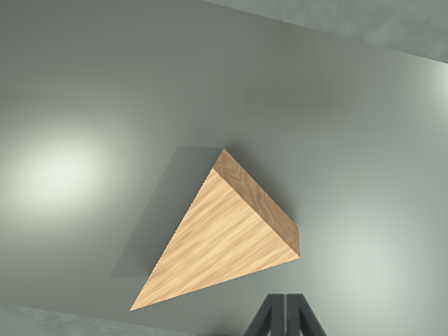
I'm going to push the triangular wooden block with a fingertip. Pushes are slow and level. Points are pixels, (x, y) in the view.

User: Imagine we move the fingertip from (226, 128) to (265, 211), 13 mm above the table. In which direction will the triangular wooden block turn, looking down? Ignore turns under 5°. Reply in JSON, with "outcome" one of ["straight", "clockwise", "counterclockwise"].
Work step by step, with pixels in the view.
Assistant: In the view, it goes mostly down.
The center of mass is at (217, 234).
The push's line passes right of the center of mass.
Pushing down, right of the center of mass, turns it clockwise.
Answer: {"outcome": "clockwise"}
